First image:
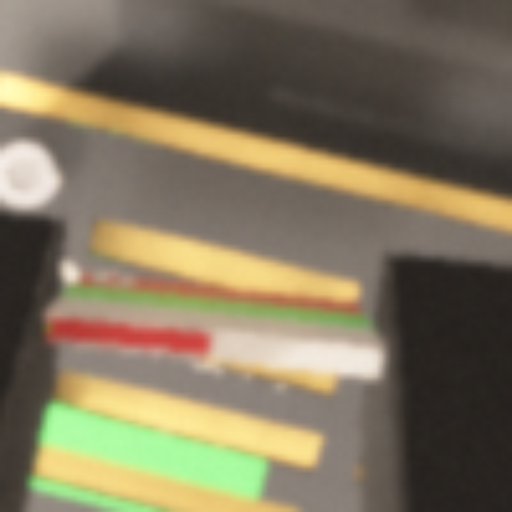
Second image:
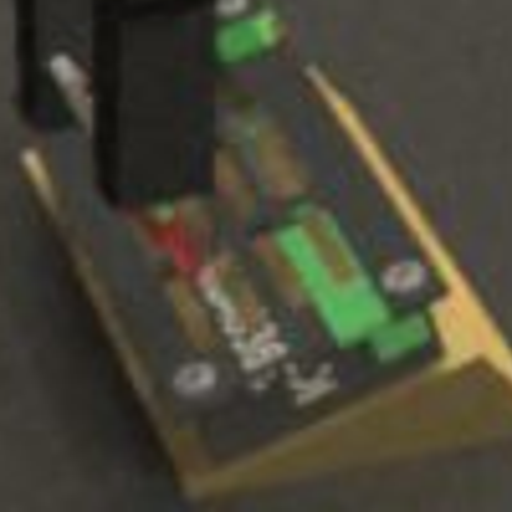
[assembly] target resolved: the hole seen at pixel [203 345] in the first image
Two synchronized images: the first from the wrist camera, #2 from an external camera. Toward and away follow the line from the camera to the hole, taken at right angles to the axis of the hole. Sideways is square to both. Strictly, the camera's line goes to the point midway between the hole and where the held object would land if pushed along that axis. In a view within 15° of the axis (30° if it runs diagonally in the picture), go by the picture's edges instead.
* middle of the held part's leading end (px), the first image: (218, 297)
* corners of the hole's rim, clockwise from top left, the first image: (76, 294), (340, 361), (331, 396), (68, 329)
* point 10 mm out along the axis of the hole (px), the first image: (193, 369)
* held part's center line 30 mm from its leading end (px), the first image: (213, 341)
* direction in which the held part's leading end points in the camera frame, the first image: [0.01, -0.03, 1.00]
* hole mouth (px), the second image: (234, 286)
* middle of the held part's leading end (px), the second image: (171, 251)
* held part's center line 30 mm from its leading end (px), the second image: (87, 94)
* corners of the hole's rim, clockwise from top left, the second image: (203, 252), (223, 243), (268, 321), (246, 332)
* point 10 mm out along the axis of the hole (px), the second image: (214, 234)
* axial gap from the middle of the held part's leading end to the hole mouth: 10.2 mm
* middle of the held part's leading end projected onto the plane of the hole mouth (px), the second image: (192, 304)
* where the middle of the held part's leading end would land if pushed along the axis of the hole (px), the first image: (227, 277)
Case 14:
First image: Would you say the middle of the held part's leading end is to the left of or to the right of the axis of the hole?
right
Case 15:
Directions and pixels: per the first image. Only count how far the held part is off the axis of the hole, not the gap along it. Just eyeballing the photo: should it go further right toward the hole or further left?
It should go further left.
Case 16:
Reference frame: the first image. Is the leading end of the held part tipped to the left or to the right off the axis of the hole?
left
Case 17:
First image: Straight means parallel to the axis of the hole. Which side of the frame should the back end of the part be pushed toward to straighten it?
Left
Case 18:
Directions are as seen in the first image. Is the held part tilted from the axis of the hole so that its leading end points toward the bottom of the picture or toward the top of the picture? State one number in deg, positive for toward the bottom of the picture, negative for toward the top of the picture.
5
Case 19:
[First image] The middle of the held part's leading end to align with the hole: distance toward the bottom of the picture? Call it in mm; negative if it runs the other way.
6.4
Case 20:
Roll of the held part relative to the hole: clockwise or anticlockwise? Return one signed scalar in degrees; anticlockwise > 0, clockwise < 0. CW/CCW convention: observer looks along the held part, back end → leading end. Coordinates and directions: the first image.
8
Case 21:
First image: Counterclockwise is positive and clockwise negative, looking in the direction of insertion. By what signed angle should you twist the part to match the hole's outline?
-8°
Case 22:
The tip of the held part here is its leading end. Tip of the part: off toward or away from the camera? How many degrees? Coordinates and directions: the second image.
Toward, 2°
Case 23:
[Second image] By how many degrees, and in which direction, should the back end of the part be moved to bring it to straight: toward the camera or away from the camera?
2°, toward the camera
